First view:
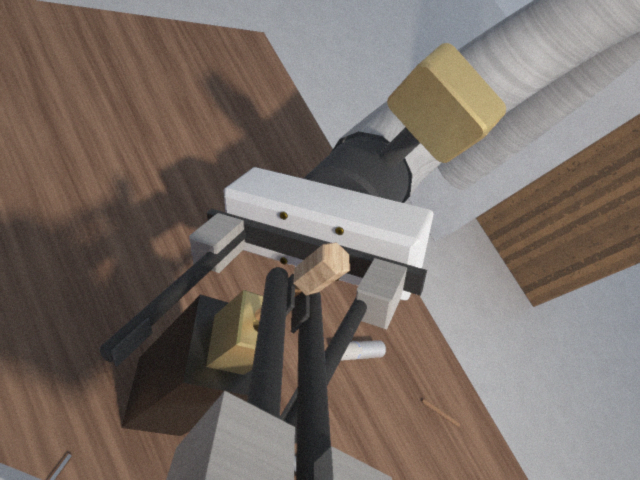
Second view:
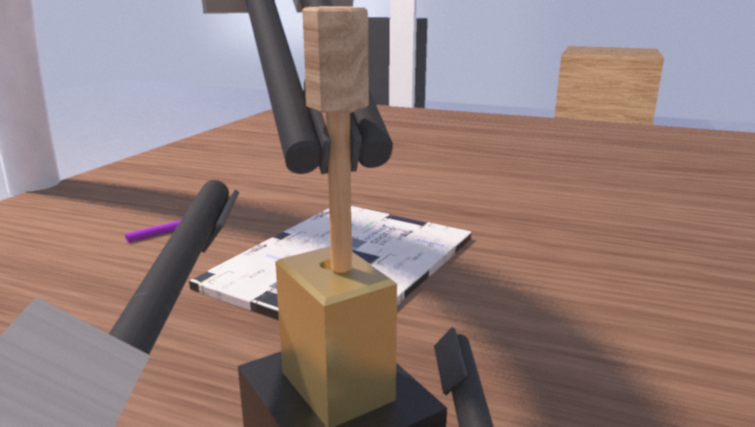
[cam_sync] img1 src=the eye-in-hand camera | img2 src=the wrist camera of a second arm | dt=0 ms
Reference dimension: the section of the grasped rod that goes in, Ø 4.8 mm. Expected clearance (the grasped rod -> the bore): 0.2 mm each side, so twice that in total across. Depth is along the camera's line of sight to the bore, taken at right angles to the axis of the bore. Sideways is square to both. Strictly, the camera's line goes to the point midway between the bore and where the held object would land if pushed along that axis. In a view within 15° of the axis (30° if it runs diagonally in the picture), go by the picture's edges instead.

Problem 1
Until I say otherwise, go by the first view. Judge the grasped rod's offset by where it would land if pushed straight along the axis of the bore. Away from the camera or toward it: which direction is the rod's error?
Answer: Away from the camera.
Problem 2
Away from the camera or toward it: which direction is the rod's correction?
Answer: Toward the camera.
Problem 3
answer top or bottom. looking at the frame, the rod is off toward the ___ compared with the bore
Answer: top
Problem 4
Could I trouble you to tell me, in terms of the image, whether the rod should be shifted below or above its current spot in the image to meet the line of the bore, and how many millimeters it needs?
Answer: Below, 3.1 mm
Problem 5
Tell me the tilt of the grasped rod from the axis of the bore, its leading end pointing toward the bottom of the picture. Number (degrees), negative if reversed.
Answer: 0
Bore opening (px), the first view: [259, 325]
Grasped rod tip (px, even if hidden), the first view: [259, 315]
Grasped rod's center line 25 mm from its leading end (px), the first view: [290, 292]
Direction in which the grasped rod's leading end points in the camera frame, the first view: [-0.56, 0.47, 0.69]
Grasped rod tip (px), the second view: [341, 269]
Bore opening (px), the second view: [331, 263]
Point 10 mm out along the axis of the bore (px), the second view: [330, 222]
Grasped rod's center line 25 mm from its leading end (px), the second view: [338, 160]
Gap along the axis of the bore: 0.2 mm
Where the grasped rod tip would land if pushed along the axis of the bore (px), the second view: [341, 270]
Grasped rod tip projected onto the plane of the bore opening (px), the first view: [259, 315]
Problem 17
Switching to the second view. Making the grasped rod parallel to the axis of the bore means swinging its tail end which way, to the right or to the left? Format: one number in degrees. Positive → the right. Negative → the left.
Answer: 0
